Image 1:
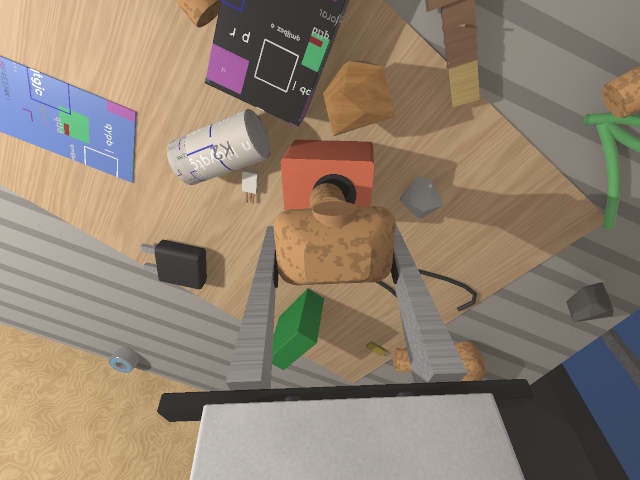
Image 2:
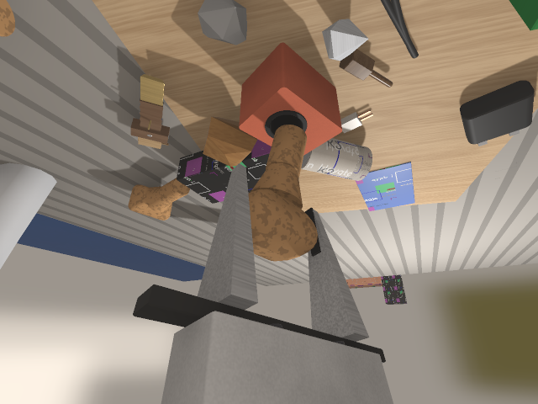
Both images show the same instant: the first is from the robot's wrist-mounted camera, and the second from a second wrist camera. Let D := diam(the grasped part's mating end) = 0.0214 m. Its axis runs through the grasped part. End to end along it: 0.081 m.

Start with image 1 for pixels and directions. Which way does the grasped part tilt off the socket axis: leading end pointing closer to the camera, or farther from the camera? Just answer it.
Farther
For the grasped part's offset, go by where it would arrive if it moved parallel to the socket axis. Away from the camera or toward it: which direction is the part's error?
Away from the camera.
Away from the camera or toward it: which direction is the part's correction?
Toward the camera.
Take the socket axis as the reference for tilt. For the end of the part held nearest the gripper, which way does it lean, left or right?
right
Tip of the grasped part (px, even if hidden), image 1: (326, 199)
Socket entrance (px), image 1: (333, 195)
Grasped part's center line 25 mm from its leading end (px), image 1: (329, 213)
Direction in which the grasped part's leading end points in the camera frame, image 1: [-0.03, -0.42, 0.91]
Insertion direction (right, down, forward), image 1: [0.12, -0.55, 0.83]
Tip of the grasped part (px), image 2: (291, 135)
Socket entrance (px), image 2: (285, 127)
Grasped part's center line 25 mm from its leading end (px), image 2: (283, 166)
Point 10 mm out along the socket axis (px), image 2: (286, 139)
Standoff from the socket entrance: 5.0 mm
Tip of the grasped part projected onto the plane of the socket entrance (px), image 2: (290, 129)
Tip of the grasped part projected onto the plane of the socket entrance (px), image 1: (327, 196)
